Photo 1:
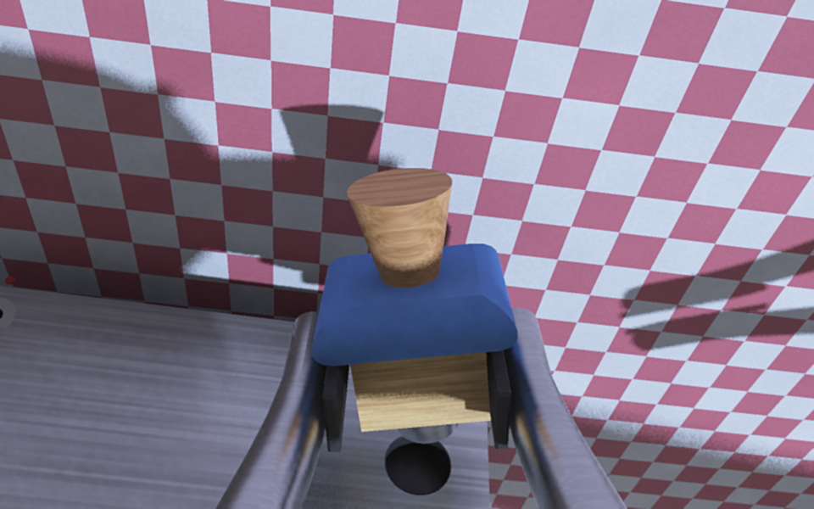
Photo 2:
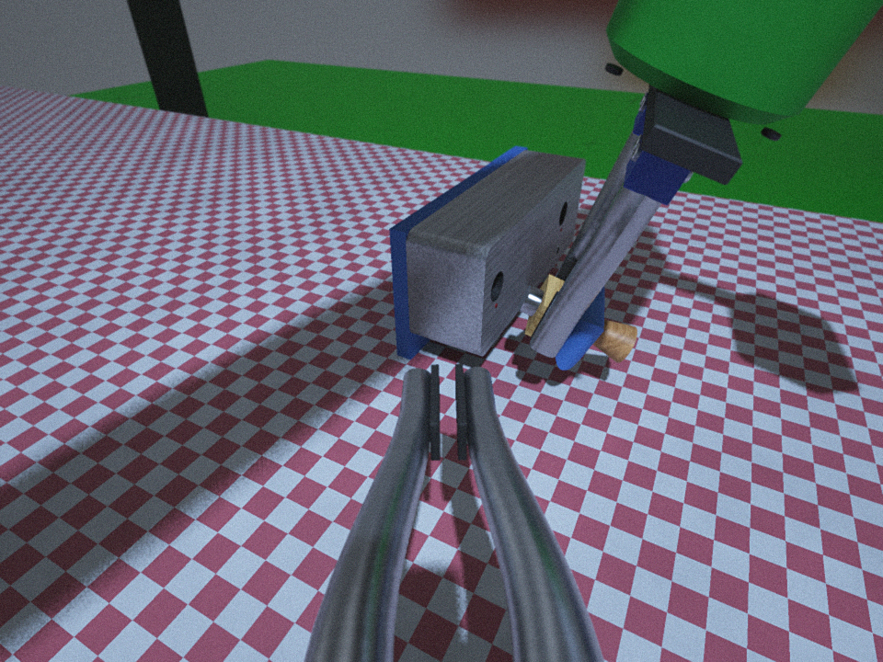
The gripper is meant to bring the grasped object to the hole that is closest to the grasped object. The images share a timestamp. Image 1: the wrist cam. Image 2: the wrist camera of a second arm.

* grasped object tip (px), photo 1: (427, 423)
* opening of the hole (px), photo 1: (418, 463)
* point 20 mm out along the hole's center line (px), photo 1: (435, 409)
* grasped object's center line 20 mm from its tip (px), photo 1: (416, 330)
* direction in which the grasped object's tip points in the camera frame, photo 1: [0.11, 0.90, 0.43]
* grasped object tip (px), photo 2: (524, 297)
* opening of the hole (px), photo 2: (497, 286)
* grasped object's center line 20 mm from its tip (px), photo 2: (567, 317)
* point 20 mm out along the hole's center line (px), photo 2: (542, 298)
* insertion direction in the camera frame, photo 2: [-0.88, -0.28, 0.39]
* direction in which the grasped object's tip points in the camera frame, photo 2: [-0.91, -0.41, -0.04]
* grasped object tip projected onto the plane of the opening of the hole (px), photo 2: (497, 290)
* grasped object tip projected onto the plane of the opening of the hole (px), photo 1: (417, 454)
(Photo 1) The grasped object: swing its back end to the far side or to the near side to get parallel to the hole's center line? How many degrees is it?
18° to the near side
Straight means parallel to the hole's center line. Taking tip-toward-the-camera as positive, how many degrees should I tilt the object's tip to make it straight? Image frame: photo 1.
-18 degrees
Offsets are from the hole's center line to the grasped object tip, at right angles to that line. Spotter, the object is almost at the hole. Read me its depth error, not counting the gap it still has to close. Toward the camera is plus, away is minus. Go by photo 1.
-2 mm
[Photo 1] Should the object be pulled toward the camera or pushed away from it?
pulled
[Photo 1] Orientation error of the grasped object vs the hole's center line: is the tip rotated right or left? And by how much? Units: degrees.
20° right
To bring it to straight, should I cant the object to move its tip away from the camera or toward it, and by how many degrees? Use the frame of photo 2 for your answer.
Tip away from the camera, 24°
